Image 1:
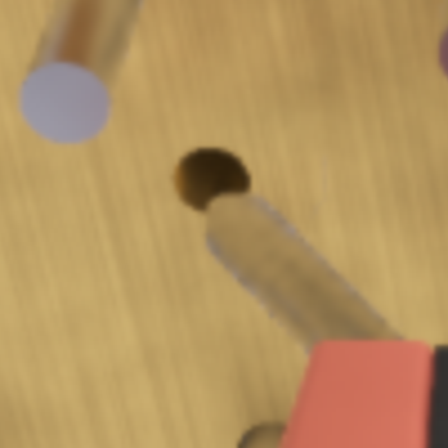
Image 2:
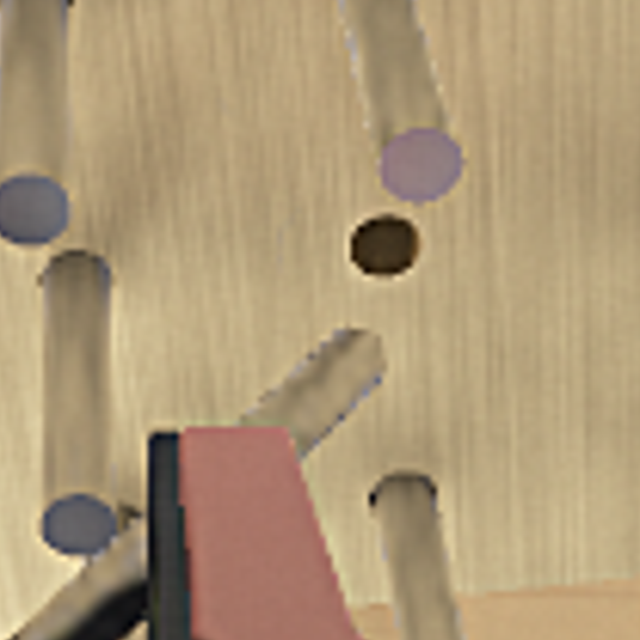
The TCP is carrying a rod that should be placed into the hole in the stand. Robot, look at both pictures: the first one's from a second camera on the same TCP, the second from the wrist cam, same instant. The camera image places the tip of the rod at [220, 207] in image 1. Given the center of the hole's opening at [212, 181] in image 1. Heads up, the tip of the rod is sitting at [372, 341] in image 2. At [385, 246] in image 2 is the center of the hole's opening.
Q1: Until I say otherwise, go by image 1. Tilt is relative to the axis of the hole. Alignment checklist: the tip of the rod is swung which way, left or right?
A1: left

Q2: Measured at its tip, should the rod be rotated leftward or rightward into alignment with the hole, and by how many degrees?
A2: Rightward, 30°

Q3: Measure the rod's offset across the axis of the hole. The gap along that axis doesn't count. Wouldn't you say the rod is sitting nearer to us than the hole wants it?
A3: Yes

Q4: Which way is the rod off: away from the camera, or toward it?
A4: toward
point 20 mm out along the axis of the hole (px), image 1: [177, 339]
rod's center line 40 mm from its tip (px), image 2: [82, 625]
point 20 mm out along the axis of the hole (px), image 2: [418, 389]
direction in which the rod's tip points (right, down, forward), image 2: [0.52, -0.44, 0.73]
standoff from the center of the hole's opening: 9 mm
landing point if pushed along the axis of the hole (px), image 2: [360, 281]
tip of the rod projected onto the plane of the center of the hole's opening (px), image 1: [233, 143]

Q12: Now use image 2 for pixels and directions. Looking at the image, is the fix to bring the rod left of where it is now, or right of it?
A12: The fix is to bring it right.
